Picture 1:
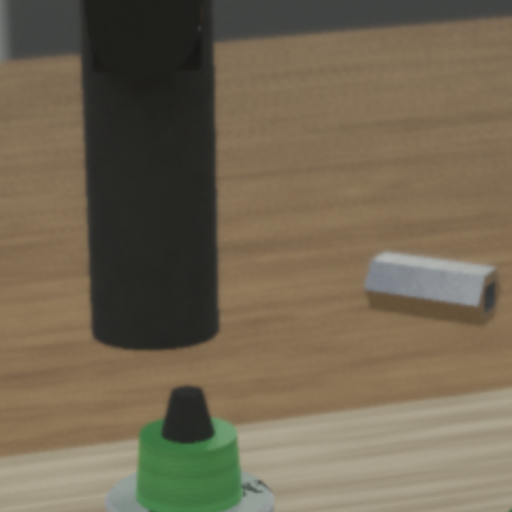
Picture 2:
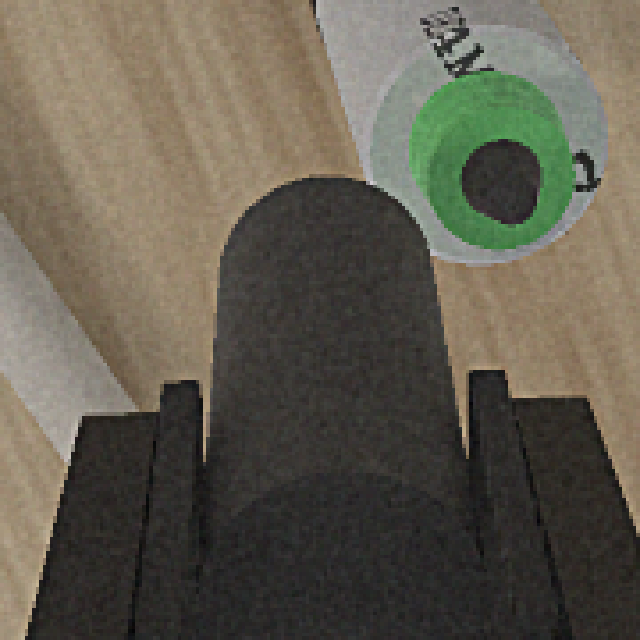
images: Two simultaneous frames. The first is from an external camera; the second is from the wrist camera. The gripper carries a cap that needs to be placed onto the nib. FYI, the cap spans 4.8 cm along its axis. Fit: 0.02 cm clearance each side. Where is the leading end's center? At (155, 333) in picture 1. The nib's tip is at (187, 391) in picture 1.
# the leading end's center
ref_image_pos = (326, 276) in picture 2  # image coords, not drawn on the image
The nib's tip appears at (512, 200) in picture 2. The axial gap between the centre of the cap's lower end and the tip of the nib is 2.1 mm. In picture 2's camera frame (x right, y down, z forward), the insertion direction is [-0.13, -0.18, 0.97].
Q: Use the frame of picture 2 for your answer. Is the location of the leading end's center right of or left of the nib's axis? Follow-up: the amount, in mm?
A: left, 15 mm
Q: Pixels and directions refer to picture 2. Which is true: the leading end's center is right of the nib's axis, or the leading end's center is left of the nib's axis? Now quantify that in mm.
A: left, 15 mm
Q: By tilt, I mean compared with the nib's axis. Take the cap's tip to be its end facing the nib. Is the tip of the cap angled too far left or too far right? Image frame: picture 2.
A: Too far right
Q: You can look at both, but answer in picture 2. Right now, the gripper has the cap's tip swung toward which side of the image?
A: Right
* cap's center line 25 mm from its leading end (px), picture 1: (149, 125)
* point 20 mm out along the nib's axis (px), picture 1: (183, 220)
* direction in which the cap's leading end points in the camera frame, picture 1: [0.04, 0.95, 0.32]
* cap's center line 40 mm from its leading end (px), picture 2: (339, 537)
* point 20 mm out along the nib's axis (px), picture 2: (560, 300)
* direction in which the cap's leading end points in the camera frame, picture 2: [-0.07, -0.19, 0.98]
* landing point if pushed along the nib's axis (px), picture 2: (323, 266)
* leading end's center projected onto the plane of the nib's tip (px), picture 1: (155, 350)
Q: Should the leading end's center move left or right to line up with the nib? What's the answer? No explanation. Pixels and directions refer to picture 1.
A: right
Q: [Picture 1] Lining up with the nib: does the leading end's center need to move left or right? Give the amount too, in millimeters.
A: right, 4 mm
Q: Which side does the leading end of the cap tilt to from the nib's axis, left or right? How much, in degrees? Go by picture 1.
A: 0°
